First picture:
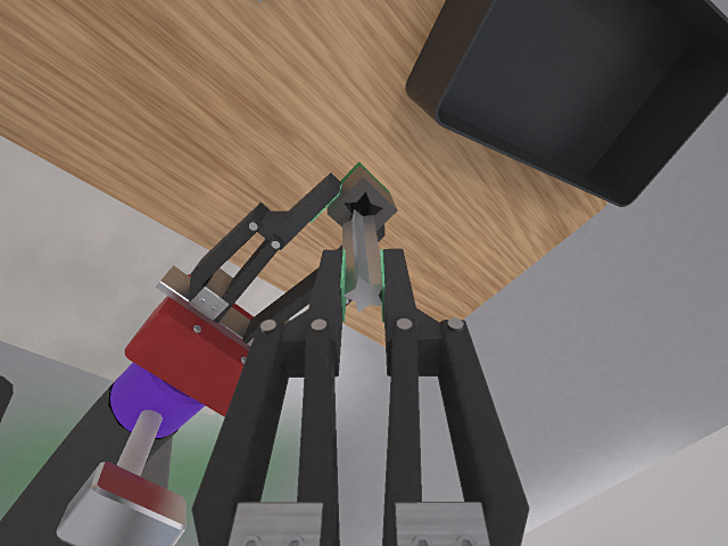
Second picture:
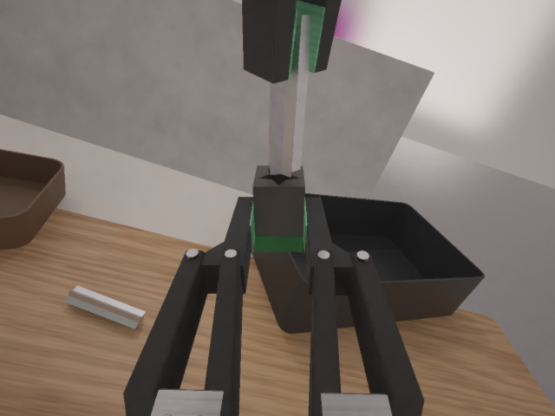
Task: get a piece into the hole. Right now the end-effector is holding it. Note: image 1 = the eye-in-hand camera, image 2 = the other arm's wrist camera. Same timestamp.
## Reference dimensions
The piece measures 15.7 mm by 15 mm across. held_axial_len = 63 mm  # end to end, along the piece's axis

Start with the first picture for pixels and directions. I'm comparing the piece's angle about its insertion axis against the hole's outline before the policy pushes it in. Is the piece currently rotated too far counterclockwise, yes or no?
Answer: Yes.
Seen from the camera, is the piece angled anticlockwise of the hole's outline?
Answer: Yes
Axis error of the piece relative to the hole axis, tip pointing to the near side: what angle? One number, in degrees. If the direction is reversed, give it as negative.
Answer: 4.1
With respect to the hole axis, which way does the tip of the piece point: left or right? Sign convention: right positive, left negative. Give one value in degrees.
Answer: 1.8
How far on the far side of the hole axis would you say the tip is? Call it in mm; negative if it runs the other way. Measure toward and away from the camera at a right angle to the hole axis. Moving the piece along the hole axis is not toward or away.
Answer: 4
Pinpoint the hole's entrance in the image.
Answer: [362, 212]
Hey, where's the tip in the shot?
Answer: [359, 224]
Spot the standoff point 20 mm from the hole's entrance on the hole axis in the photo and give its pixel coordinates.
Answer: [365, 225]
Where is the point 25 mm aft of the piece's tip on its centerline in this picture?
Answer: [361, 247]
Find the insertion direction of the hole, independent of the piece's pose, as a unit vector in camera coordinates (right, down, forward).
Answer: [-0.06, -0.43, 0.90]
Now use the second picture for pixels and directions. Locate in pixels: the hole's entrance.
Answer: [279, 175]
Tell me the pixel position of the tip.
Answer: [283, 169]
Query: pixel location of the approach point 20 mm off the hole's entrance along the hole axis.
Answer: [279, 135]
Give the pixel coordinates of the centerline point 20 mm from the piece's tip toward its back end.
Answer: [285, 128]
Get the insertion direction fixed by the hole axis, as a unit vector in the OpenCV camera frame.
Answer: [0.00, 0.87, 0.50]
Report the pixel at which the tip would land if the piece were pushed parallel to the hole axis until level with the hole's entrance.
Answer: [283, 179]
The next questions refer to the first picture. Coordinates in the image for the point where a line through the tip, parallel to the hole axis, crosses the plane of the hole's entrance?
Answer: [358, 221]
